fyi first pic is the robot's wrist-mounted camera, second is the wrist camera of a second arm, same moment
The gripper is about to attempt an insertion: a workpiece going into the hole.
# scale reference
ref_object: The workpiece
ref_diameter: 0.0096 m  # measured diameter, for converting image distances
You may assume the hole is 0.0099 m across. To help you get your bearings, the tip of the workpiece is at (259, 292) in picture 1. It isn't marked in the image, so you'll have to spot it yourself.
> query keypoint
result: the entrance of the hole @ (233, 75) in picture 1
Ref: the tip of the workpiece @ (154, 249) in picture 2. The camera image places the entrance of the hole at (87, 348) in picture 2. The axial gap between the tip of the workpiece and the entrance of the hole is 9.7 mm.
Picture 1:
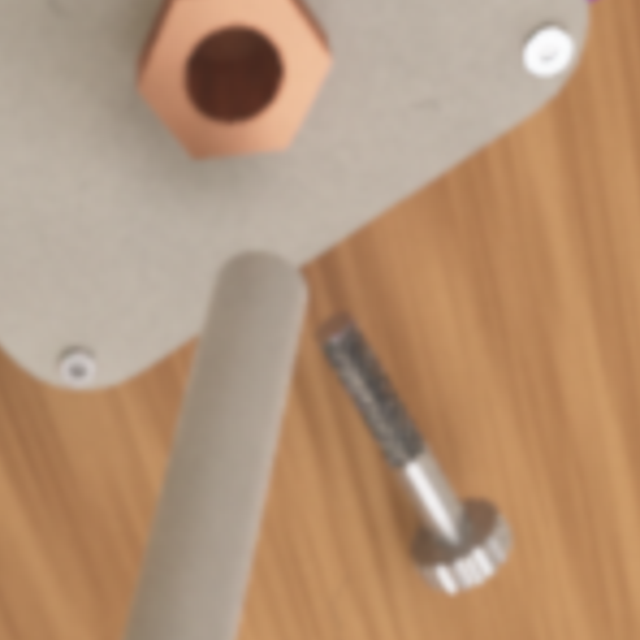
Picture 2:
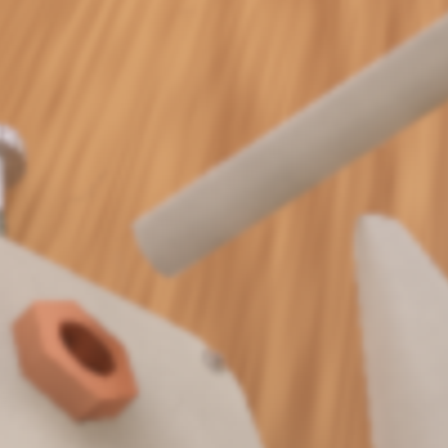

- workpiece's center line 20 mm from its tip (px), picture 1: (229, 423)
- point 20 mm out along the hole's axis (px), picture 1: (245, 193)
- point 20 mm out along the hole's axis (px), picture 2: (187, 248)
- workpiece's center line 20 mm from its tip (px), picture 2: (269, 174)
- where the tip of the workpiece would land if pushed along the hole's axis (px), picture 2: (110, 294)
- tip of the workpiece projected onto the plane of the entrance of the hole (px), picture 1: (254, 236)
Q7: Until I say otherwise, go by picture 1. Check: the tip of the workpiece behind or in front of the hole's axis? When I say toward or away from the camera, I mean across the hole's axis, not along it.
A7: behind
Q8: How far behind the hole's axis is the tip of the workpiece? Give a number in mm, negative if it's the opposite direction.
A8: +17.5
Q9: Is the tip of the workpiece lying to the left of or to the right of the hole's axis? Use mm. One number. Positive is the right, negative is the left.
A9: +0.4
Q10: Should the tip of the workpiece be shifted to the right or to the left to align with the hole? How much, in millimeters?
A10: 0.4 mm left
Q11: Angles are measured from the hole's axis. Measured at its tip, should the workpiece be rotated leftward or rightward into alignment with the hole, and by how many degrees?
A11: Leftward, 12°
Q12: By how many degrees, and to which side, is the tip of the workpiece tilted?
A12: 12° to the right
